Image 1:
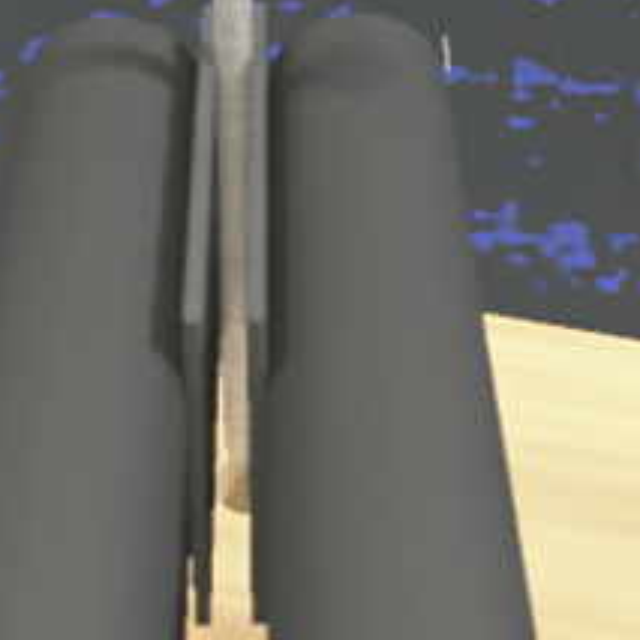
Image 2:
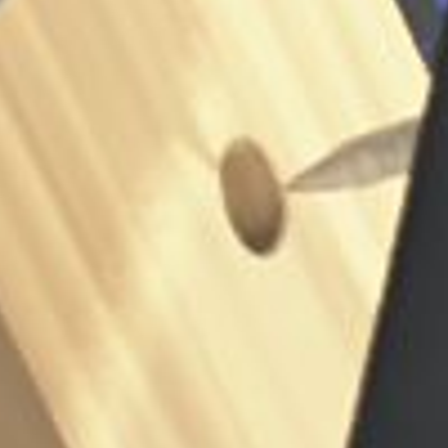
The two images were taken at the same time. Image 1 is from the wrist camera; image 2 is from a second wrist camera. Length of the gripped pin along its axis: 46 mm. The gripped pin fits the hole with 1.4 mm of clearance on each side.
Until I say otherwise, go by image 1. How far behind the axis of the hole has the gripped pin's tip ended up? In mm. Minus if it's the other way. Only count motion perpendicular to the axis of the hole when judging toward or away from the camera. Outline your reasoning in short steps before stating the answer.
Image 1: tip at (240, 474), hole at (250, 480)
Image 2: tip at (283, 188), hole at (254, 193)
Let g be the gap along the axis, d the offset away from image 1's camera, and s the offset to the right in image 1
s ≈ -0.6 mm
In image 1 it looks 0.4 mm out along the axis: 0.64 g + 0.77 d = 0.4
In image 2 it looks 1.1 mm out along the axis: 0.88 g + 0.37 d + 0.31 s = 1.1
Solving: g = 1.9 mm, d = -1.1 mm
So: -1.1
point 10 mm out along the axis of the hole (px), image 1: (248, 371)
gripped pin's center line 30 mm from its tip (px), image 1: (233, 109)
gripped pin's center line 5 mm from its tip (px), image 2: (393, 151)
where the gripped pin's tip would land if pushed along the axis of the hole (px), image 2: (241, 203)
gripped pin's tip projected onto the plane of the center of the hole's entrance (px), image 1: (240, 494)
